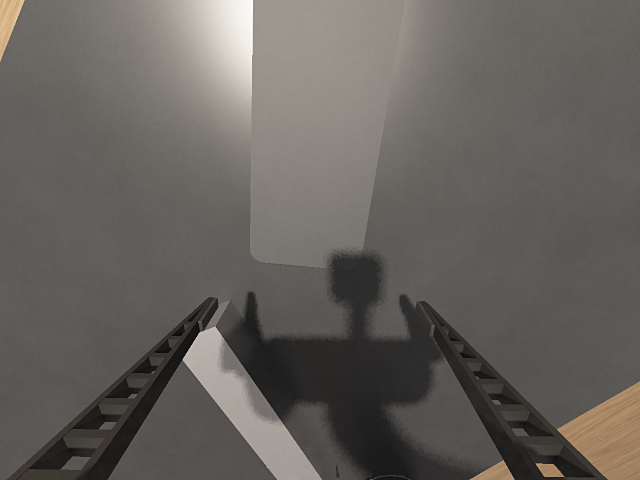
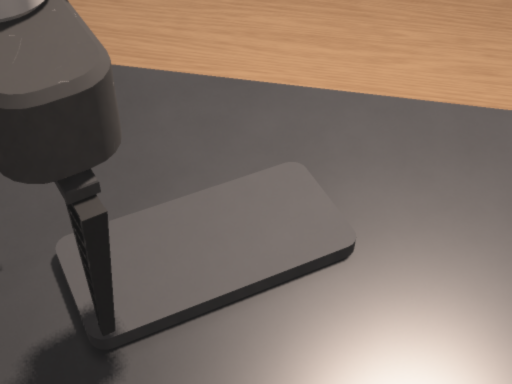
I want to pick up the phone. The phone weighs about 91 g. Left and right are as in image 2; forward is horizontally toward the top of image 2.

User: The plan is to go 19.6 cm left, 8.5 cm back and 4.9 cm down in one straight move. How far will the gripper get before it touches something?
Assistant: About 10.1 cm
